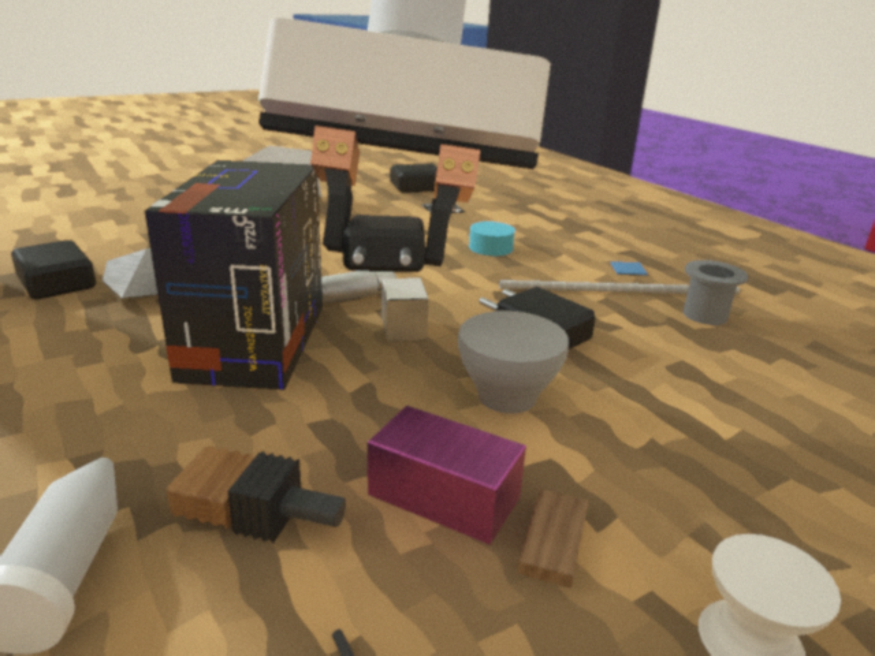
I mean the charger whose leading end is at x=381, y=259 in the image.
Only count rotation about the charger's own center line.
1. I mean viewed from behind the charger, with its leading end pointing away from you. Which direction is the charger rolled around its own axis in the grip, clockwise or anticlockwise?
Clockwise
